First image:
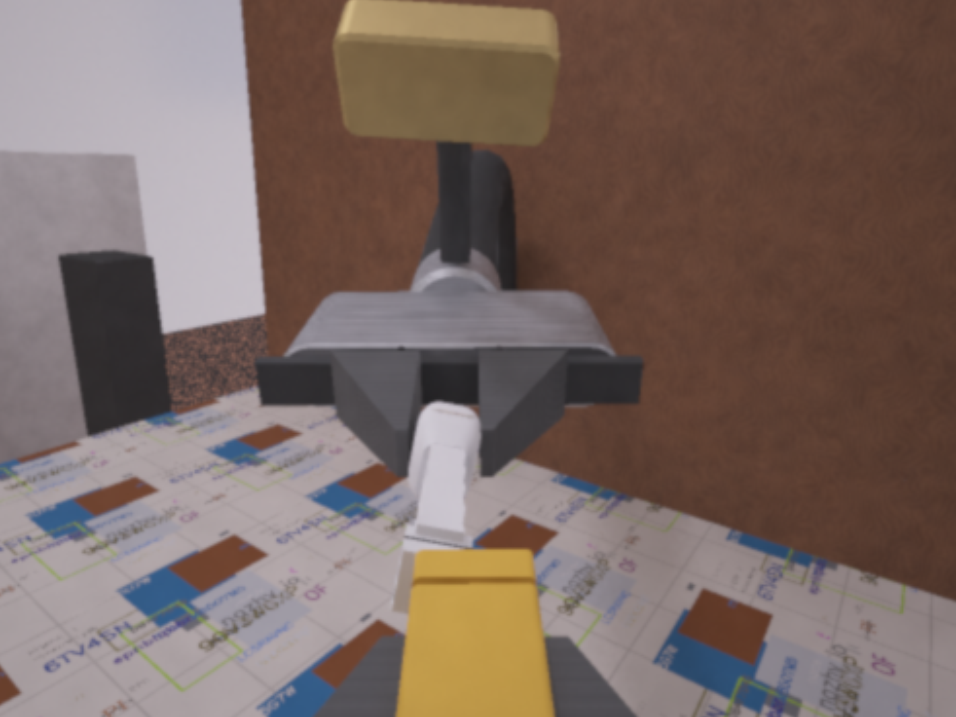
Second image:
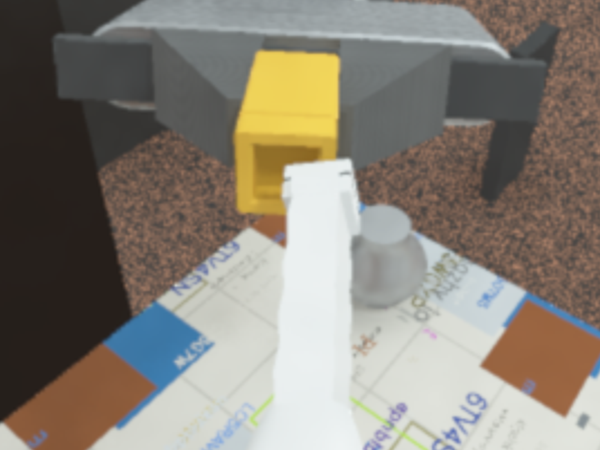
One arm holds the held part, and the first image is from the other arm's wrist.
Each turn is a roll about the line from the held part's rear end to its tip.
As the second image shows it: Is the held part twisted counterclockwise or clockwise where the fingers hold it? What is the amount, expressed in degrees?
Counterclockwise, 12 deg

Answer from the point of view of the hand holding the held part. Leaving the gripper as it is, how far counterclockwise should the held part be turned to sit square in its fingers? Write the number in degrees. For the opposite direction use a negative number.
-12

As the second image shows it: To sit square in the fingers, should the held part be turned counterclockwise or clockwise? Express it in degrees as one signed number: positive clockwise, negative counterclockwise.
12
